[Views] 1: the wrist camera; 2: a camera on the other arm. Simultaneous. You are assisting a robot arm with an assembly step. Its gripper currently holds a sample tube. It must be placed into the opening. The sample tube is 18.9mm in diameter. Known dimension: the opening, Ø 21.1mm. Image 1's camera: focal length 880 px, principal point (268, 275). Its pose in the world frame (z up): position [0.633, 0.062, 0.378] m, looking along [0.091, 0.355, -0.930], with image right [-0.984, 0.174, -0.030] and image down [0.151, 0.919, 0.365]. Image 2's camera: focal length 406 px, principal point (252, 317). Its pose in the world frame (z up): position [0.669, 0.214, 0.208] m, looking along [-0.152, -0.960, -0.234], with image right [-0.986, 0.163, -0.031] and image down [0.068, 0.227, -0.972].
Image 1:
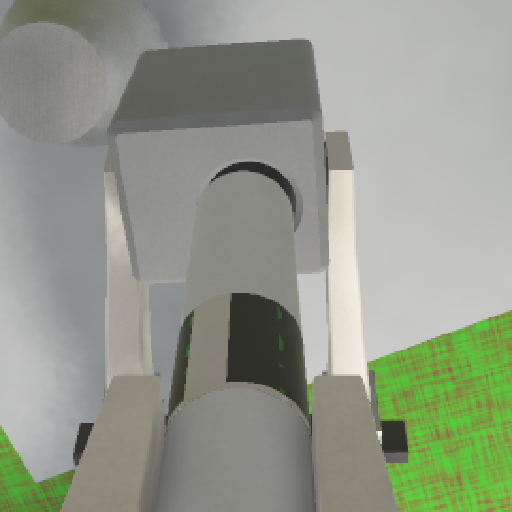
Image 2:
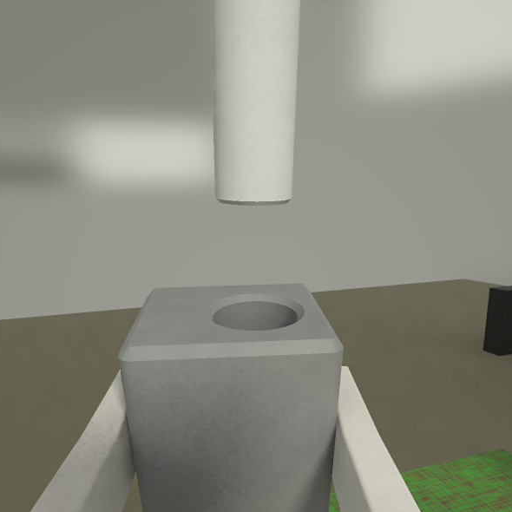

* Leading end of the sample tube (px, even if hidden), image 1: (244, 213)
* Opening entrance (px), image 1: (249, 207)
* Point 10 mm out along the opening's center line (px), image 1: (248, 228)
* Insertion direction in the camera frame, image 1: [0.01, -0.51, 0.86]
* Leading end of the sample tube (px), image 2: (253, 201)
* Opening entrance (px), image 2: (255, 310)
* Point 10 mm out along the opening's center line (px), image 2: (254, 271)
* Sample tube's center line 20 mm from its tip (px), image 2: (254, 111)
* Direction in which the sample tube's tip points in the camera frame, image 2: [-0.01, 0.93, 0.37]
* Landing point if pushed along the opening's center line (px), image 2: (254, 295)
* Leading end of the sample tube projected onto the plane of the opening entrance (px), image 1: (247, 163)

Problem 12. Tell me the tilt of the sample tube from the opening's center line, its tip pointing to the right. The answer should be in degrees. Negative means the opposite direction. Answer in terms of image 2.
-1

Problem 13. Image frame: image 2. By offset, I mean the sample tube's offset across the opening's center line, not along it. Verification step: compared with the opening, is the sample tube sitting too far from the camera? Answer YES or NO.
YES

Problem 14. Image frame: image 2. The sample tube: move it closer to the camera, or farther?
Closer

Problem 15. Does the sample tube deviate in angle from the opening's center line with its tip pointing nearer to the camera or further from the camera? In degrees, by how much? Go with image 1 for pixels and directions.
1° further
